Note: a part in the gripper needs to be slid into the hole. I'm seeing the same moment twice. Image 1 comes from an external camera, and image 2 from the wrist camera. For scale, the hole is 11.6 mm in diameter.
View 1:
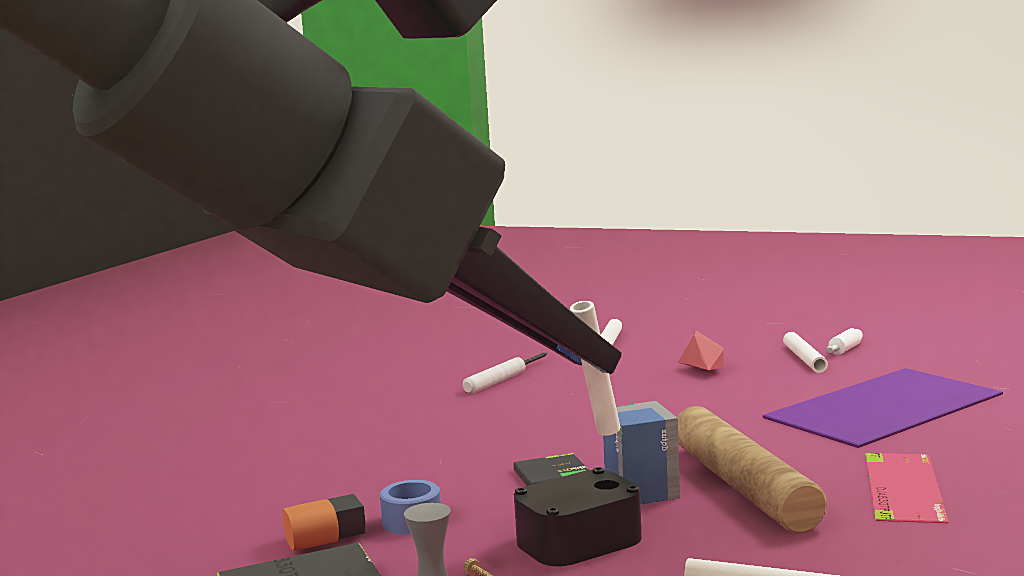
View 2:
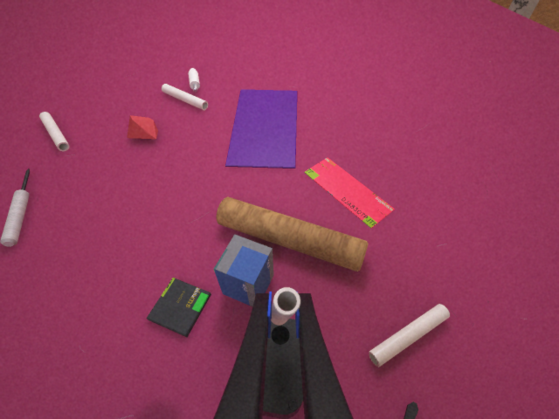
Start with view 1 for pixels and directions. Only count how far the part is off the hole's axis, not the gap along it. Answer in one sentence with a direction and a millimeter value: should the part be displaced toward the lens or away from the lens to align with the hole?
It should be displaced 2.7 mm toward the lens.
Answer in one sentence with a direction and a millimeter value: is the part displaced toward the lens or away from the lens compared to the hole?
It is displaced 2.7 mm away from the lens.
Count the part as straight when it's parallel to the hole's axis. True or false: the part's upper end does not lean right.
true
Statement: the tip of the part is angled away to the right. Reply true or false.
true
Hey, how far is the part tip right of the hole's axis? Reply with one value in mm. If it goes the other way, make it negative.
+2.1
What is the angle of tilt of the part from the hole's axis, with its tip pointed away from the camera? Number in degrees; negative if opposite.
+12
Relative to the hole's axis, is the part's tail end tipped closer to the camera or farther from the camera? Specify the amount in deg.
12° closer
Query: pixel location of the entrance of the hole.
x=606, y=484
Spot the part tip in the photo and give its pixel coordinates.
x=608, y=429
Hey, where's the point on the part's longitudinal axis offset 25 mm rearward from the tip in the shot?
x=598, y=381
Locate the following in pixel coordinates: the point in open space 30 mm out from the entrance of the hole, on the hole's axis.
x=603, y=422
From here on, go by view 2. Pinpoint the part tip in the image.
x=279, y=315
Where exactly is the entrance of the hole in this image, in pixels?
x=280, y=335
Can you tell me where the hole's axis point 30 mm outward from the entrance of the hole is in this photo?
x=280, y=318
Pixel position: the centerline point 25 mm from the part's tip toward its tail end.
x=281, y=310
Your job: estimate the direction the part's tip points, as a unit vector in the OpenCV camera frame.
[-0.06, 0.39, 0.92]
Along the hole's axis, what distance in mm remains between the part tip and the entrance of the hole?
25.8 mm
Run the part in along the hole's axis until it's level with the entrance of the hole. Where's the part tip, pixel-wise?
x=279, y=329
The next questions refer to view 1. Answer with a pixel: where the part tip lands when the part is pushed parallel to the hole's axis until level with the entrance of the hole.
x=611, y=482
